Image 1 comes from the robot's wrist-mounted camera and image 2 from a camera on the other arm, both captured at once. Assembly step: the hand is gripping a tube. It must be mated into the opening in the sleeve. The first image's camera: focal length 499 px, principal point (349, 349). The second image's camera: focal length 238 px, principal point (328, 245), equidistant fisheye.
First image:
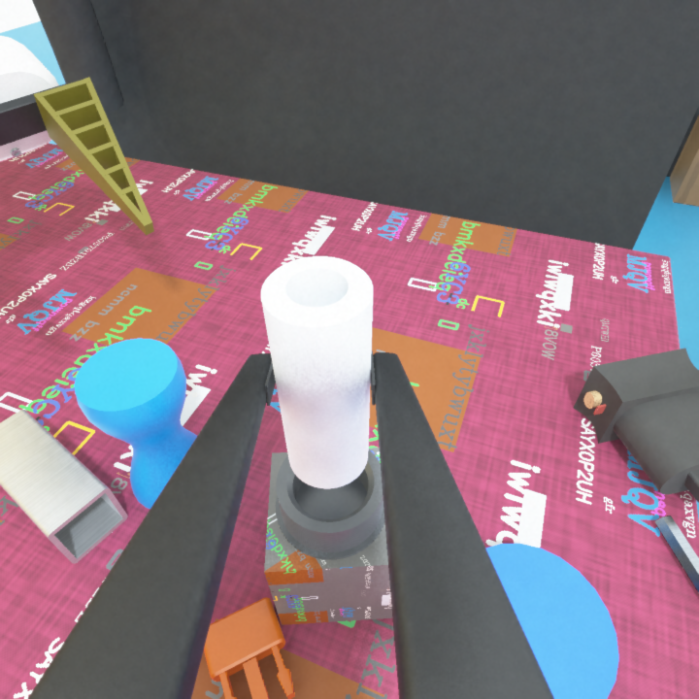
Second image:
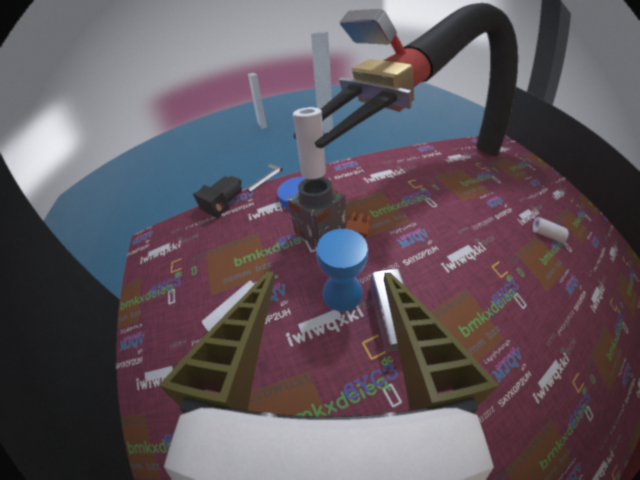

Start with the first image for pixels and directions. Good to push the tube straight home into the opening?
Yes. It's lined up and straight, so slide it straight in.
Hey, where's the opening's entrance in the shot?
(330, 480)
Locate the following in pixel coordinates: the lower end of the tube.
(328, 453)
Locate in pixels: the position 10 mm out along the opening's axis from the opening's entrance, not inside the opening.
(329, 465)
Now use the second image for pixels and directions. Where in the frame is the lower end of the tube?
(313, 172)
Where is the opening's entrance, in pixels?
(314, 185)
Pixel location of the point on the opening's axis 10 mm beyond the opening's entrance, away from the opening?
(314, 178)
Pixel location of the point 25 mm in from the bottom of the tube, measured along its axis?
(311, 152)
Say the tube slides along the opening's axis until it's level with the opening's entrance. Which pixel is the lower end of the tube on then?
(314, 185)
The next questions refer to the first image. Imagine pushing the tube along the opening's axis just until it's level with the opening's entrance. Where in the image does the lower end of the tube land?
(330, 480)
